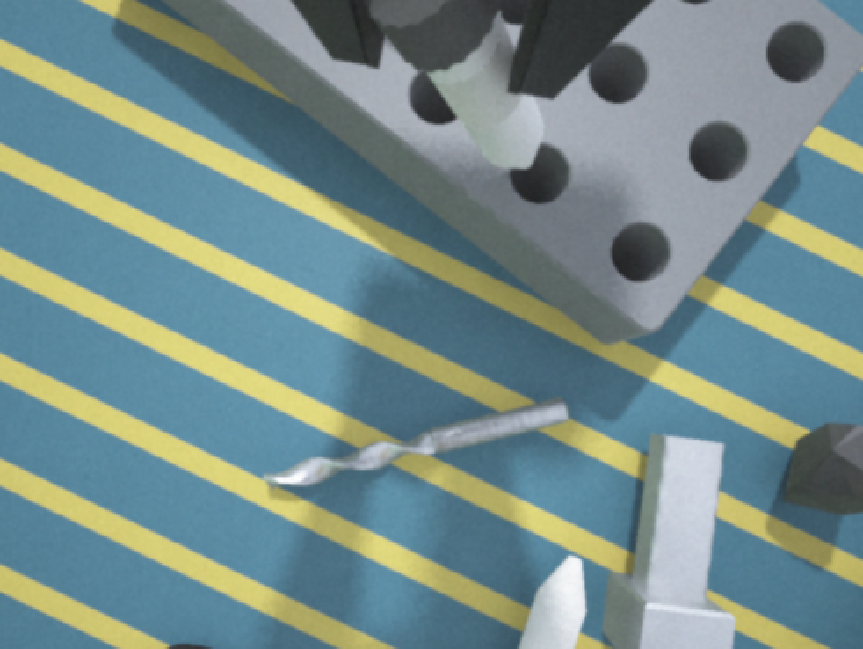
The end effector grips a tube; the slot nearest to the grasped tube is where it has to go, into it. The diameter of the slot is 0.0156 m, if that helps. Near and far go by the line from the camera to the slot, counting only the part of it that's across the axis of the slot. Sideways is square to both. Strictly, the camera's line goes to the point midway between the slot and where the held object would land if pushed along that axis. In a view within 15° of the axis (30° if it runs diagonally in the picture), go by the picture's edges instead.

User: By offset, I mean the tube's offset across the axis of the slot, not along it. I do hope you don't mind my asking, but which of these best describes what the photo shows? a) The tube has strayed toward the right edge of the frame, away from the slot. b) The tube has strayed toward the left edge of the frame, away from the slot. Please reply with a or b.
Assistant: b
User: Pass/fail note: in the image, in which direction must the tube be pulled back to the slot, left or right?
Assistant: Right
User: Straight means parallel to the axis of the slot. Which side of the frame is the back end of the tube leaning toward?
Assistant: Left
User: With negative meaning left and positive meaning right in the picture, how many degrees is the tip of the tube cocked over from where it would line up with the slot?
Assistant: 24°
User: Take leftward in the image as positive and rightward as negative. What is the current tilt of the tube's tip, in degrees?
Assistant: -24°
